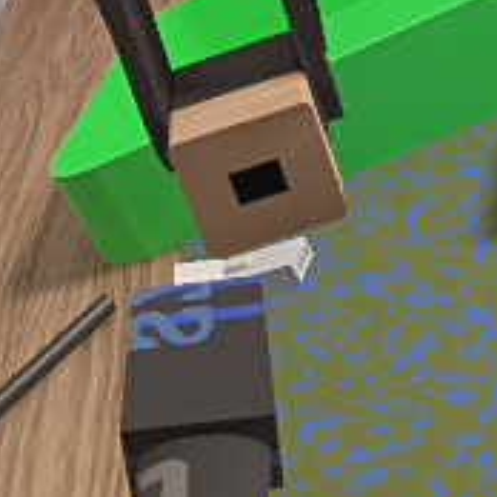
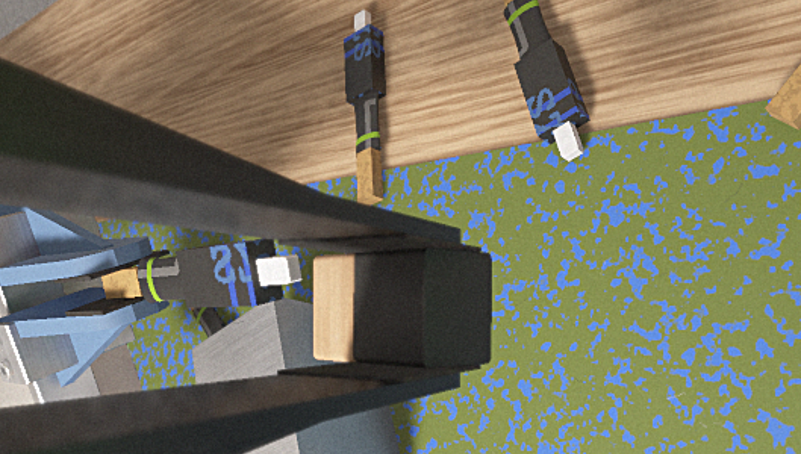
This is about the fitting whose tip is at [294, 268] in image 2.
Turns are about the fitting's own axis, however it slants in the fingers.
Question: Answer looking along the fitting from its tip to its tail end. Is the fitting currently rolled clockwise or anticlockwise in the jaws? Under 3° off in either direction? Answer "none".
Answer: clockwise
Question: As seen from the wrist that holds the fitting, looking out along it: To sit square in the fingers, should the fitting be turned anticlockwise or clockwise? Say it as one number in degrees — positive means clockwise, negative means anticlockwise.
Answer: 7
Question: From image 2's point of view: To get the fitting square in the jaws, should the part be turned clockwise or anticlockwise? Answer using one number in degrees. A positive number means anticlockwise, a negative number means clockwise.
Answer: 7
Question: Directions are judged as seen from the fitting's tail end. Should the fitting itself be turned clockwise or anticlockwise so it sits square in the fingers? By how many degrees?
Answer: clockwise, 7°
